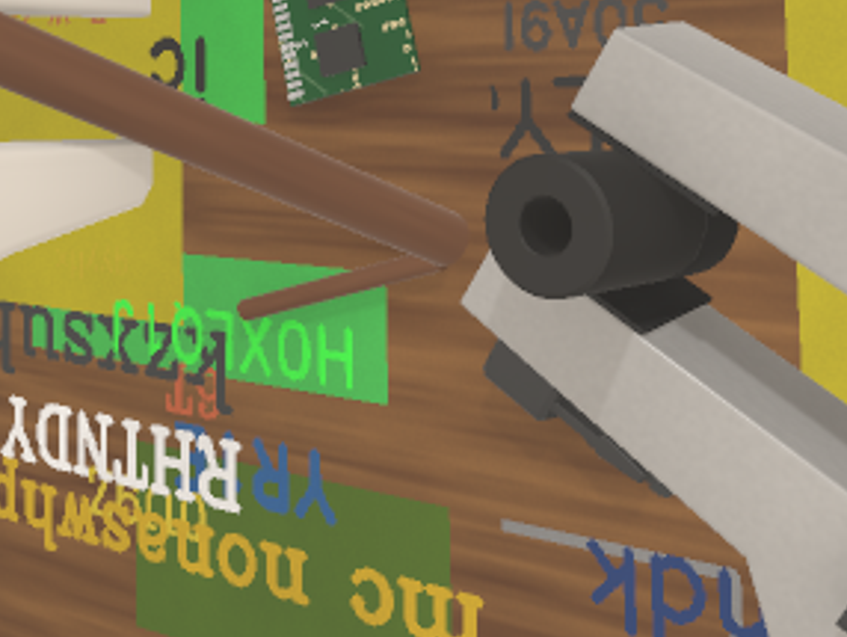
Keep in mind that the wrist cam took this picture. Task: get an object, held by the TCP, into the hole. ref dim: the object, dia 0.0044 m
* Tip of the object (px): (446, 238)
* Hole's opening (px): (544, 226)
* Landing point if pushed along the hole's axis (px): (531, 228)
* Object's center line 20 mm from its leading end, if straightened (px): (284, 259)
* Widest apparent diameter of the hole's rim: 60 px
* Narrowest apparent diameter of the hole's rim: 51 px
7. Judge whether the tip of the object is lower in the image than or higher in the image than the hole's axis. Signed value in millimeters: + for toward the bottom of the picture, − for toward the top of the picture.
0.0
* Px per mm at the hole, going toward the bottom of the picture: 12.1
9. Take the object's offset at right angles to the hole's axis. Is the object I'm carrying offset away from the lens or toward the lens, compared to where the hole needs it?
It's offset away from the lens.
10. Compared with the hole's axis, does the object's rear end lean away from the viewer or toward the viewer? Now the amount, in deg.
2° away
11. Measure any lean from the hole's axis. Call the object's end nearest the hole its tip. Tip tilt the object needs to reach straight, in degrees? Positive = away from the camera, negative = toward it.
+2°
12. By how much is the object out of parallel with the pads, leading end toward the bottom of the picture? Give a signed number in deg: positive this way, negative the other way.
19
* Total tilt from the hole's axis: 19°
